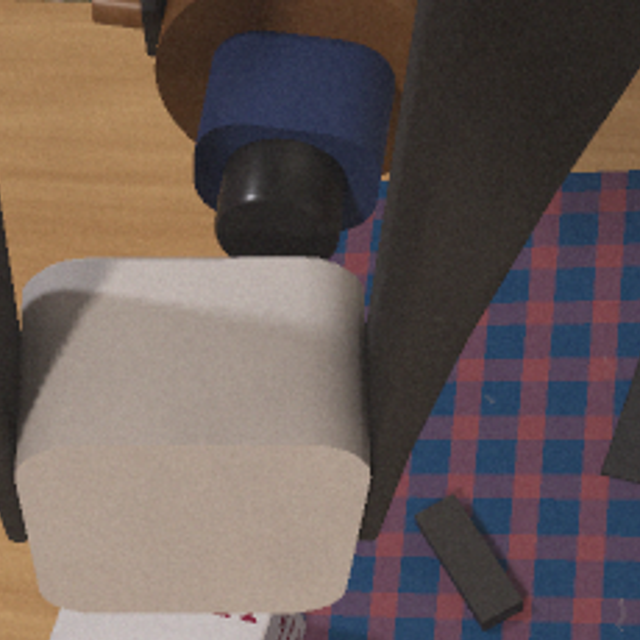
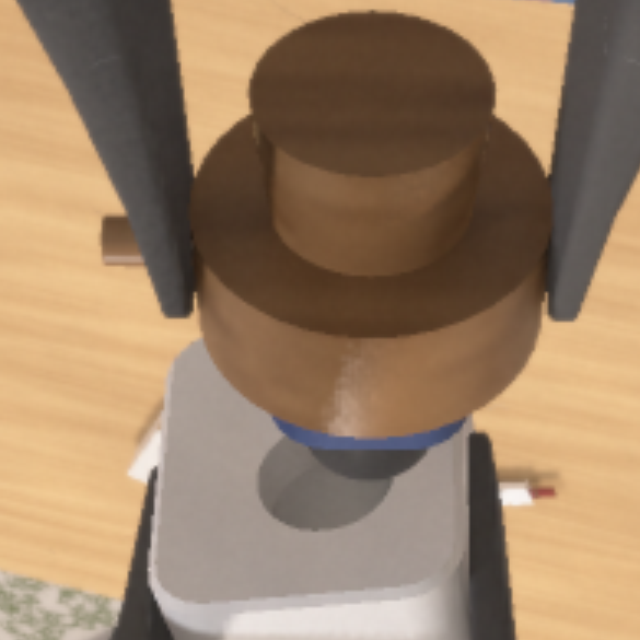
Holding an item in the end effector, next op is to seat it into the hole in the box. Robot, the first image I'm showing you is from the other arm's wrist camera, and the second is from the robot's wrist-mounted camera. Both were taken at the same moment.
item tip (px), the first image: (275, 239)
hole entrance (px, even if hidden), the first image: (213, 344)
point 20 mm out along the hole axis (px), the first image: (212, 149)
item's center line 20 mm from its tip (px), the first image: (309, 49)
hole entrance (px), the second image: (325, 474)
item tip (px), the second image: (368, 432)
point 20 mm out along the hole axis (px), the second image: (281, 322)
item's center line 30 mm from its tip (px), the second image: (371, 167)
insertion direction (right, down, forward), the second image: [0.17, 0.60, 0.78]
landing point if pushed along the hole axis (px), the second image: (384, 493)
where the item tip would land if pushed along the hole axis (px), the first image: (276, 326)
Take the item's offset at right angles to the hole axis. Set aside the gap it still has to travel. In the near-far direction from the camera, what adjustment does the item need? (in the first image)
Move it farther from the camera.
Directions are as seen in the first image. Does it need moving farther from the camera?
Yes.
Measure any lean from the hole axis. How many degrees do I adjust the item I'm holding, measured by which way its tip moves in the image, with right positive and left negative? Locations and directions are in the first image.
9.6°
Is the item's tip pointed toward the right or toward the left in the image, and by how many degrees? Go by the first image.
Toward the left, 9.6°
